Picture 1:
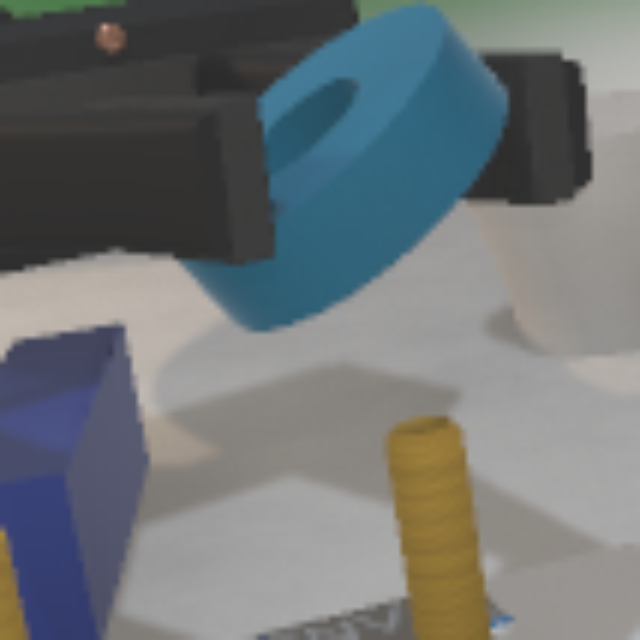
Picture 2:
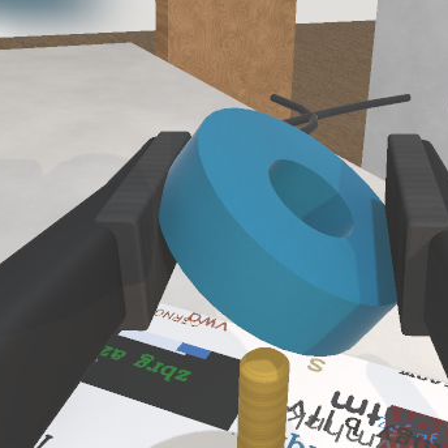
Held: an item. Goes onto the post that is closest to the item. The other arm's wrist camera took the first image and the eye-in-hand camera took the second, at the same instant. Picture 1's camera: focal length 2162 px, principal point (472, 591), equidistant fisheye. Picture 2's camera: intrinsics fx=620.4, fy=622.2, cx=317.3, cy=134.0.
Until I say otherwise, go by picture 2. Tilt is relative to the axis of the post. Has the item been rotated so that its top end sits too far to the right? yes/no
yes
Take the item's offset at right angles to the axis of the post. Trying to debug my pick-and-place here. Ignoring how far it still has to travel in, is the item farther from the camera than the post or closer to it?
Closer
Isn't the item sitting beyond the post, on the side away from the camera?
No
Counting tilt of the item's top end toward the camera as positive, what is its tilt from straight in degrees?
9°
